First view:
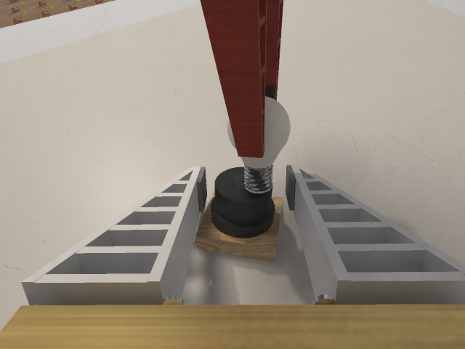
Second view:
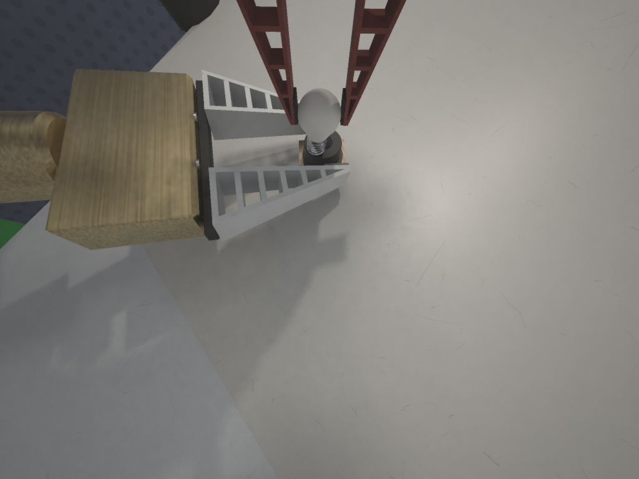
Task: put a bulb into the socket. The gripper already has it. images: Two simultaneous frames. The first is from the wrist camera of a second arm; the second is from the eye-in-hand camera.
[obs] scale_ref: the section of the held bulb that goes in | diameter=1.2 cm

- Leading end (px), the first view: (258, 186)
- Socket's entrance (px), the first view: (243, 182)
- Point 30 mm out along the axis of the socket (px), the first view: (246, 120)
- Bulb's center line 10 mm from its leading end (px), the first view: (258, 165)
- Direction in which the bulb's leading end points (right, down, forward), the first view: [0.03, 0.87, 0.49]
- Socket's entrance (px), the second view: (323, 141)
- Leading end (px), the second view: (315, 148)
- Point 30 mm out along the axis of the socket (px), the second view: (324, 104)
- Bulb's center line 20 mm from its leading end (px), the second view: (318, 123)
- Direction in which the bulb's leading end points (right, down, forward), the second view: [-0.09, 0.33, 0.94]
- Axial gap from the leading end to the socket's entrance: 2.7 mm
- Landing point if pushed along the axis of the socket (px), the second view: (315, 151)
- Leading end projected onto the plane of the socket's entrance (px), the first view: (257, 191)

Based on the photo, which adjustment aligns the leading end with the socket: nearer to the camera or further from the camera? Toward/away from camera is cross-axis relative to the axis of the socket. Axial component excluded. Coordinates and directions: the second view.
Further

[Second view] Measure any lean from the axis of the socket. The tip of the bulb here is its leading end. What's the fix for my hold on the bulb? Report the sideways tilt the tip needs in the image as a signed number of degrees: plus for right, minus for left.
4°

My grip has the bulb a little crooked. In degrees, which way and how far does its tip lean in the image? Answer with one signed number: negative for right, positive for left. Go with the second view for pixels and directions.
4°

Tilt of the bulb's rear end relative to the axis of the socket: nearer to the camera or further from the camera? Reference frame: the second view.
Further

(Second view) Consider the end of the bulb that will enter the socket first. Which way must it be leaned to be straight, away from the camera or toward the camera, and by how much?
Away from the camera, 4°
